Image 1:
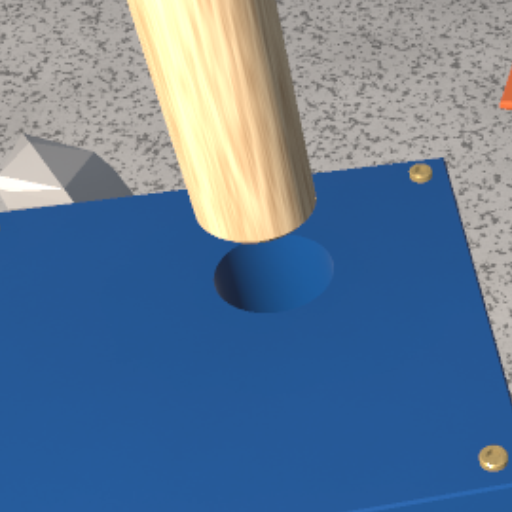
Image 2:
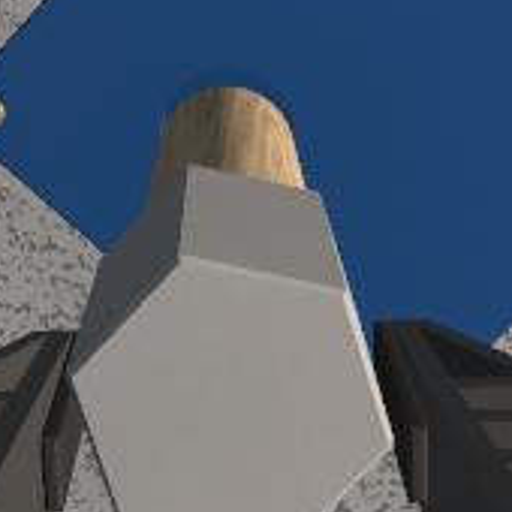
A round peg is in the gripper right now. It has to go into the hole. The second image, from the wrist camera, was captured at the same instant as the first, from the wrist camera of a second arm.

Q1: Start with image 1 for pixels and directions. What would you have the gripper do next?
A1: It's lined up and straight, so push it straight in.
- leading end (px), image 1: [258, 211]
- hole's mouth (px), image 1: [274, 272]
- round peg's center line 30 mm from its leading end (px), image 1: [214, 45]
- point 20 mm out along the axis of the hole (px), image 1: [250, 178]
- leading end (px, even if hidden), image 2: [226, 151]
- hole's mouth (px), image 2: [226, 133]
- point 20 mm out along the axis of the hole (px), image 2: [227, 158]
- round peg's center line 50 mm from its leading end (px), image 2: [228, 238]
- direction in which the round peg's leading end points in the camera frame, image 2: [0.02, -0.21, 0.98]
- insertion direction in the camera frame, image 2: [0.02, -0.20, 0.98]
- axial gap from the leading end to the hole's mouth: 13 mm
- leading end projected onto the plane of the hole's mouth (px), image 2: [226, 134]
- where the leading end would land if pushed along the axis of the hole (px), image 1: [273, 271]
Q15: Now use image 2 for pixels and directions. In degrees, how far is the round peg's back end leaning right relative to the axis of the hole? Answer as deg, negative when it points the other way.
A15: 0
